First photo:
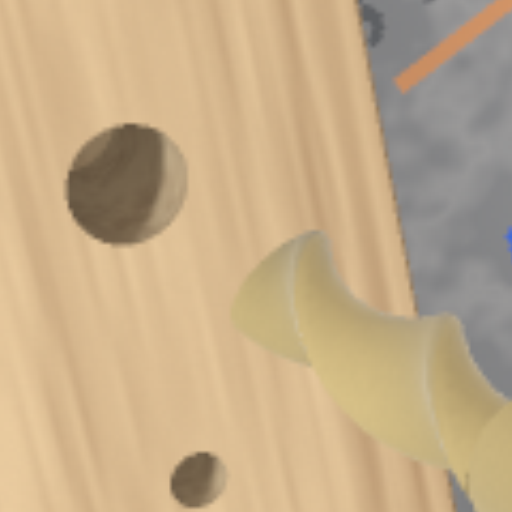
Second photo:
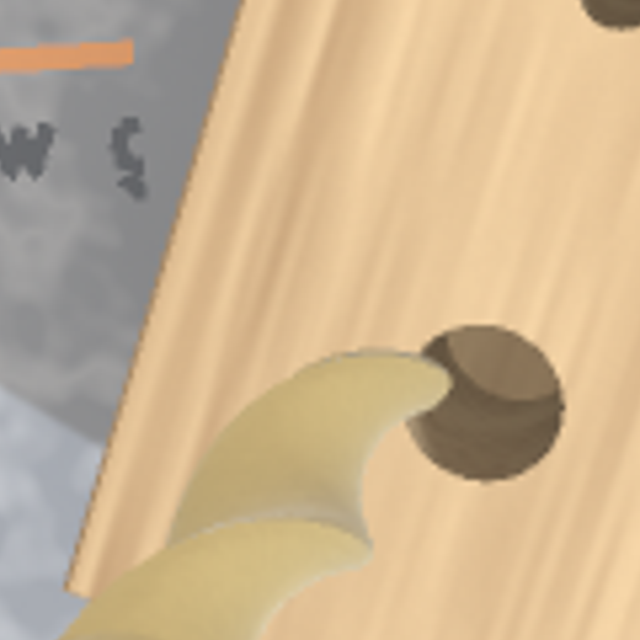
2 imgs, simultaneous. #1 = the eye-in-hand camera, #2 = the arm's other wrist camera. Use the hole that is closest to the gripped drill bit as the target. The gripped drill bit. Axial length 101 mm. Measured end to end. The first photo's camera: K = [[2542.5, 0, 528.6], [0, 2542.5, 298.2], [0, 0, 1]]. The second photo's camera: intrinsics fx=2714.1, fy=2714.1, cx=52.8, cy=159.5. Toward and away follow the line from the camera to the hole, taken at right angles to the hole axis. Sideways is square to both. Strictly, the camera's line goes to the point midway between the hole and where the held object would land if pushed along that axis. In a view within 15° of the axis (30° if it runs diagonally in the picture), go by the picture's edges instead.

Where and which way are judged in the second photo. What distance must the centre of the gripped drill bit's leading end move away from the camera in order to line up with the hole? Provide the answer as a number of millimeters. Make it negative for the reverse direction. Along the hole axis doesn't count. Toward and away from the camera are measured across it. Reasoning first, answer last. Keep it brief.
The second photo: leading end at (366, 387), hole at (482, 403)
The first photo: leading end at (280, 280), hole at (127, 185)
Let g be the gap along the axis, d the offset away from the second photo's camera, and s the offset to the right in the second photo
s ≈ -7.7 mm
In the second photo it looks 2.6 mm out along the axis: 0.28 g + 0.96 d + 0.06 s = 2.6
In the first photo it looks 15.9 mm out along the axis: 0.4 g - 0.7 d - 0.59 s = 15.9
Solving: g = 22.5 mm, d = -3.4 mm
=> 3.4
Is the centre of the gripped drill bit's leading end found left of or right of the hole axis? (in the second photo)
left
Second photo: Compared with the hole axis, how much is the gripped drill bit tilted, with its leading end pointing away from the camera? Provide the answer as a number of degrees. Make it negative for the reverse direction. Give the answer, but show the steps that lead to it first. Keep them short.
Leading end at (366, 387)
30 mm back along its center line: (260, 547)
If it were straight, that would be at (281, 514)
The difference has a component of 39.6 px away from the camera
At about 16.07 px/mm, that's 39.6 / 16.07 = 2.5 mm
Its back end leans asin(2.5 / 30) = 5° that way, so its leading end points towards the camera
=> -5
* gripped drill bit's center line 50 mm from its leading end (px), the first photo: (505, 440)
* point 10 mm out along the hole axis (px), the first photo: (158, 215)
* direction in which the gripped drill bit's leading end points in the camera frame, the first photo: [-0.42, -0.25, 0.87]
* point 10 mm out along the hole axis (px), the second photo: (465, 438)
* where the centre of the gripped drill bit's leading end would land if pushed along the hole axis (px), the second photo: (414, 315)
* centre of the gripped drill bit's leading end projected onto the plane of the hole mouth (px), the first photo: (204, 208)
